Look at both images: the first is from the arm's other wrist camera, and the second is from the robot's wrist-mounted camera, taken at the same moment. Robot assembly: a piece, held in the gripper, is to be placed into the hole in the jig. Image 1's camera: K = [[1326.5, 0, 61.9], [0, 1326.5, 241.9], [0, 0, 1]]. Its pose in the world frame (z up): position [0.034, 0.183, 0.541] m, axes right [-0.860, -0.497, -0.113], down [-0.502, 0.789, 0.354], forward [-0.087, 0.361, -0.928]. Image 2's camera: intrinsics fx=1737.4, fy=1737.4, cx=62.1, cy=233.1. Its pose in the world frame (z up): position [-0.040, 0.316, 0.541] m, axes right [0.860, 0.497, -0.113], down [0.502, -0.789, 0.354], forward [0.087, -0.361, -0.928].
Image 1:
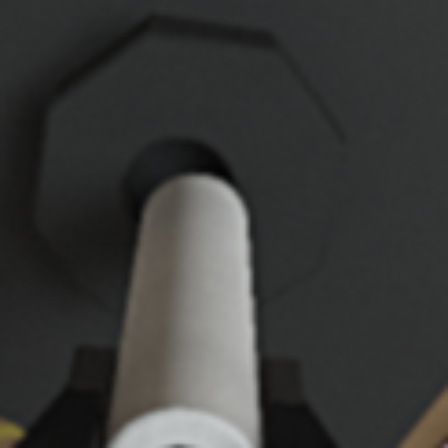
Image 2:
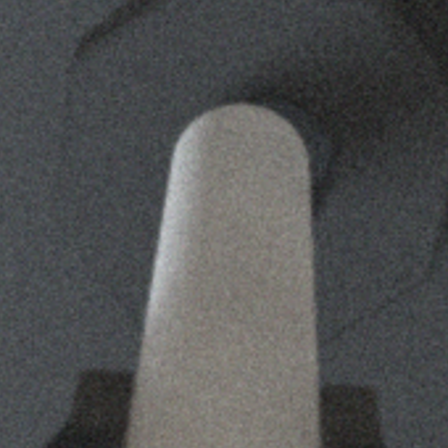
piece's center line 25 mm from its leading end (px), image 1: (191, 274)
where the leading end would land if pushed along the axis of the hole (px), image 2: (241, 148)
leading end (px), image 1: (194, 224)
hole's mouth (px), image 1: (177, 192)
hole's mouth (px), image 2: (264, 169)
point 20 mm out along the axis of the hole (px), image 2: (263, 220)
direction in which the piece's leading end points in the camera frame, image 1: [0.11, -0.32, 0.94]

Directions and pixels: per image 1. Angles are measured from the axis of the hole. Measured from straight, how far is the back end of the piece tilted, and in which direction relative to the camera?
2°, toward the camera

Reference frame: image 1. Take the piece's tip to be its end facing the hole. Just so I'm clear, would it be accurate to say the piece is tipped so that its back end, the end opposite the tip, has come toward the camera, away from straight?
Yes

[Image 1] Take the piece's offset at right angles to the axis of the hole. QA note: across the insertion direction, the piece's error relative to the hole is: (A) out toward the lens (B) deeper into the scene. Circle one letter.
B
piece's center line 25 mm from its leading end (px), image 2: (235, 243)
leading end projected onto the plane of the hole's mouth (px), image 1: (195, 208)
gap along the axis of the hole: 0.85 cm
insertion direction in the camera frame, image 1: [0.11, -0.35, 0.93]
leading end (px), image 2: (240, 168)
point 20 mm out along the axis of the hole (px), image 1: (174, 231)

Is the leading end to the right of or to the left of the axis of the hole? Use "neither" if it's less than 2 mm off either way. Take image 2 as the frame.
left
